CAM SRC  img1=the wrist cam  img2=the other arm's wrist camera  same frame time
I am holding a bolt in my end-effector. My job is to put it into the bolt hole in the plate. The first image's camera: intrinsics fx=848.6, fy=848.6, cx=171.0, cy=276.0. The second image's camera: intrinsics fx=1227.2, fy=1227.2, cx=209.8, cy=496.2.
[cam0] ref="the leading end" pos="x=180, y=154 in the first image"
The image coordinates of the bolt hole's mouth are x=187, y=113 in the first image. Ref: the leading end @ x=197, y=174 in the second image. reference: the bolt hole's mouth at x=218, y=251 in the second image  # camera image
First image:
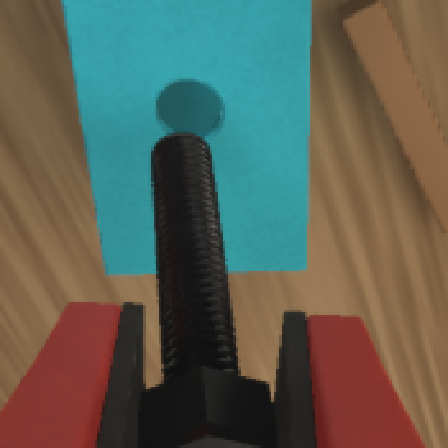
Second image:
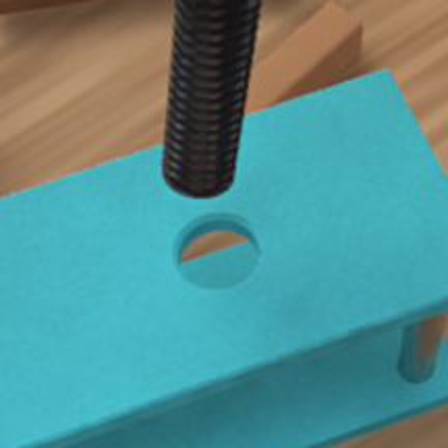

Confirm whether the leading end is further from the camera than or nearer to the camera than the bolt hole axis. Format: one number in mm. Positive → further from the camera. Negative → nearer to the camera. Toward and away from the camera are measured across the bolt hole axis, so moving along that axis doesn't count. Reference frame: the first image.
-1.5
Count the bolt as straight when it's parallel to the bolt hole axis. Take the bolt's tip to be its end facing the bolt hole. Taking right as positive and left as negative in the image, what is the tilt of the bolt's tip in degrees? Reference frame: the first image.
-8°
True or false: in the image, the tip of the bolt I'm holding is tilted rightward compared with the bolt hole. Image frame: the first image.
False
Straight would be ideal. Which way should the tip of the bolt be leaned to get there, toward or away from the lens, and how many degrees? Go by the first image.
Away from the lens, 10°
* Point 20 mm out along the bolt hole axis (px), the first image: x=178, y=184
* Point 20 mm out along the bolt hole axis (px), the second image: x=208, y=139
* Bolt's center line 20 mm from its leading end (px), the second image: x=217, y=9
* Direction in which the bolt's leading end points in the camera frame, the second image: [-0.10, 0.53, 0.84]
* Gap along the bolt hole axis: 15.1 mm
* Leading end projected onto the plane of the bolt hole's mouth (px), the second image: x=206, y=254
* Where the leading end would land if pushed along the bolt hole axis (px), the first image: x=187, y=103
